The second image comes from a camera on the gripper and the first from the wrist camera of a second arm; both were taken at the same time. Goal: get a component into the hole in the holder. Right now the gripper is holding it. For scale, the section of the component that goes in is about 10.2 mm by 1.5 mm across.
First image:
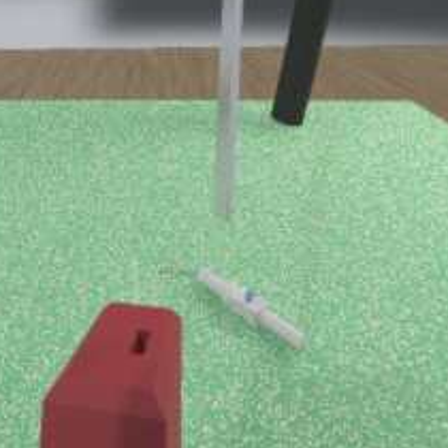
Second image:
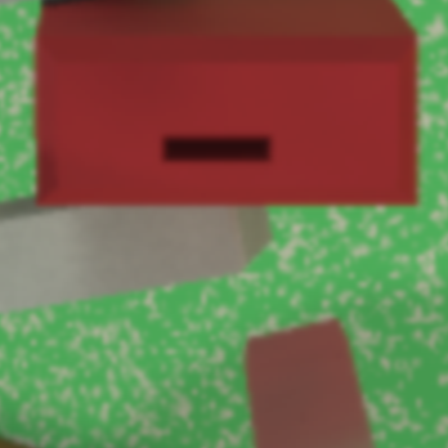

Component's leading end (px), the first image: (221, 219)
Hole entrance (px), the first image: (140, 340)
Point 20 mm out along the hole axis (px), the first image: (143, 222)
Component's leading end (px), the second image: (292, 331)
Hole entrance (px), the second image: (217, 149)
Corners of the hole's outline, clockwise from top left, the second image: (163, 137), (270, 137), (270, 161), (163, 161)
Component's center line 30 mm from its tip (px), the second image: (310, 426)
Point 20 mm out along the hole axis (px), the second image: (222, 183)
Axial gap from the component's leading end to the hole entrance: 20.8 mm
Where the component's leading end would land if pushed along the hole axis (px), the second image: (282, 286)
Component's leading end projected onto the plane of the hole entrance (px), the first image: (222, 336)
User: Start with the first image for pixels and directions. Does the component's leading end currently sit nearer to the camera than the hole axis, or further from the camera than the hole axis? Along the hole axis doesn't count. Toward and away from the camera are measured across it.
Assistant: Further
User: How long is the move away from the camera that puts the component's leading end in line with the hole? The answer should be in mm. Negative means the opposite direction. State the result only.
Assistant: -6.1
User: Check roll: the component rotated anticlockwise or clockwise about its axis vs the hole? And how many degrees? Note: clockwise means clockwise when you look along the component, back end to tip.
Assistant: Anticlockwise, 13°
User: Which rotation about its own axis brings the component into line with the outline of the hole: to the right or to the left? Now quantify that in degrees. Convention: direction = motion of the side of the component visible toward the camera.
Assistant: Left, 13°
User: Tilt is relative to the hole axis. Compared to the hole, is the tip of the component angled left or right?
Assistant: Left.
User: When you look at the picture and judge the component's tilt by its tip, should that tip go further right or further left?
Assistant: The tip should go further right.
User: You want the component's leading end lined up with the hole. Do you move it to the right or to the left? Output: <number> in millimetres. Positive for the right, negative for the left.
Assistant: -14.8
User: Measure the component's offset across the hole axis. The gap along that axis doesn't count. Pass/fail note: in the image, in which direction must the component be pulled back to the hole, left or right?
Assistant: Left
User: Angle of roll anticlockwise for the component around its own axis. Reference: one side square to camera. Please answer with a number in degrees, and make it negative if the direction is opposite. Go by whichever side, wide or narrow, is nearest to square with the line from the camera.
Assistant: +15
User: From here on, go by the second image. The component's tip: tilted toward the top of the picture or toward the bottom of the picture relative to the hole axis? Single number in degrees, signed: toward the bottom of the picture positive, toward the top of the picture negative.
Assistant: -3
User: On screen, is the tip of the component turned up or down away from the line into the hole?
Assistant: up
